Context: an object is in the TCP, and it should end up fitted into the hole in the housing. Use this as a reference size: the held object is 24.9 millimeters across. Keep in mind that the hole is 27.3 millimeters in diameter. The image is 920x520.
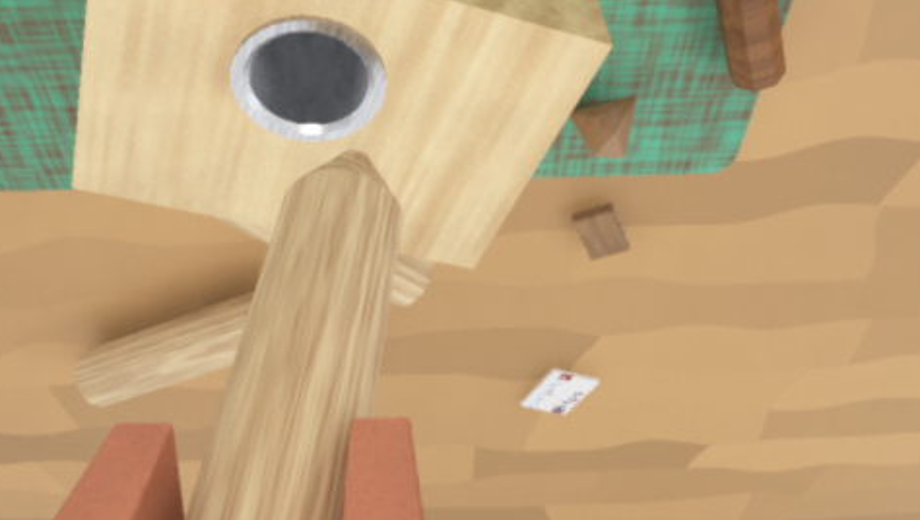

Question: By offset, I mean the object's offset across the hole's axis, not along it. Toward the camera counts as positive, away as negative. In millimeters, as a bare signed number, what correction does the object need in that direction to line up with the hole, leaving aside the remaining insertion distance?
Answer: 6.1
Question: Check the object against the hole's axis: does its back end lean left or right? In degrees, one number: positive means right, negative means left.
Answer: -8
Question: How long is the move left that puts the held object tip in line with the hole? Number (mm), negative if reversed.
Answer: 11.6
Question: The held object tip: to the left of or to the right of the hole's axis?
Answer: Right
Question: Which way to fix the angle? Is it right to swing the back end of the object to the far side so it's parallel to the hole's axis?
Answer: No
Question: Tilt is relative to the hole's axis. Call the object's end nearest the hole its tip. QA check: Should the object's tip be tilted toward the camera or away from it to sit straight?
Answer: The tip should be tilted 2° away from the camera.
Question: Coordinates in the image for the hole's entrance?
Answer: (308, 84)
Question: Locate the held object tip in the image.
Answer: (355, 161)
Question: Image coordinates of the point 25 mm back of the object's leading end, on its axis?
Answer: (334, 251)
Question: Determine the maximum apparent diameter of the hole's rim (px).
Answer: 121 px
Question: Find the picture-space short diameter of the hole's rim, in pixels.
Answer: 93 px
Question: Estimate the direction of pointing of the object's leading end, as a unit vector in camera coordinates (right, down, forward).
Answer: [0.12, -0.70, 0.71]
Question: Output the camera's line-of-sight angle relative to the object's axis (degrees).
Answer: 47°
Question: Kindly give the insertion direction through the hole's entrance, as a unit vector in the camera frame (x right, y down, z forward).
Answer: [-0.01, -0.69, 0.72]
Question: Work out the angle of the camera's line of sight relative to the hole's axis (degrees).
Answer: 40°
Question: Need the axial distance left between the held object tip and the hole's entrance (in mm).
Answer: 17.3 mm
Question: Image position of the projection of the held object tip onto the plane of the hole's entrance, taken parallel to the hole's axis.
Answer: (357, 109)
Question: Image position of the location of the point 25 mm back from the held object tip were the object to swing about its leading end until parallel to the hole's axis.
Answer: (351, 250)
